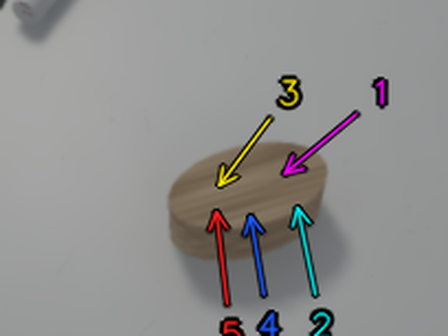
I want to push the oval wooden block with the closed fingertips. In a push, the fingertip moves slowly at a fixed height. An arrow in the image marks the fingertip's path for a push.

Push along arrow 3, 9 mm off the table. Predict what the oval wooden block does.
It slides, and turns counterclockwise by about 20° (seen from above).
